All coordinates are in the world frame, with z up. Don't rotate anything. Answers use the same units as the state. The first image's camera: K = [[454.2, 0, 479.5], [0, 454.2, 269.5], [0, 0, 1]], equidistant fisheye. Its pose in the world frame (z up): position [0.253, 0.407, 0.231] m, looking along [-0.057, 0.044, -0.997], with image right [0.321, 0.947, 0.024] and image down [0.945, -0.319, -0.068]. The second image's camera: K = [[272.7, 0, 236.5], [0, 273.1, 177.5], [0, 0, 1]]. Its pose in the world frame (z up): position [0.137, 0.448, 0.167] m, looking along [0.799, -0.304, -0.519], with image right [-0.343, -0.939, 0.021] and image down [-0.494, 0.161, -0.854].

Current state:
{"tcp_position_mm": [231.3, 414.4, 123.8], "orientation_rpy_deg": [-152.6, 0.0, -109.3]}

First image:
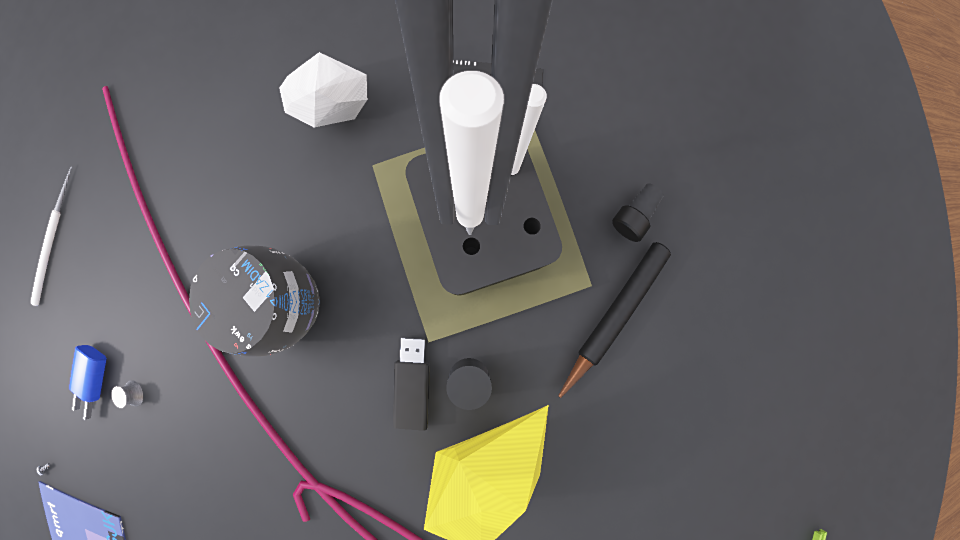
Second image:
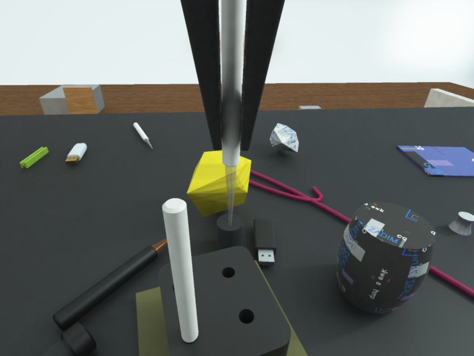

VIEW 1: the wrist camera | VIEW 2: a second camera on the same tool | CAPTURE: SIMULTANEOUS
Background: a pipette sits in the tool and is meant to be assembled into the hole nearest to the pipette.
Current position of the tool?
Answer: [231.3, 414.4, 123.8]

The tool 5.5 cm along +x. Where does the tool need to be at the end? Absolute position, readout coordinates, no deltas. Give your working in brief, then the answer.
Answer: Now at [231.3, 414.4, 123.8]
Move by [55.0, 0.0, 0.0]
x: 231.3 + 55.0 = 286.3
y: 414.4 + 0.0 = 414.4
z: 123.8 + 0.0 = 123.8
Answer: [286.3, 414.4, 123.8]
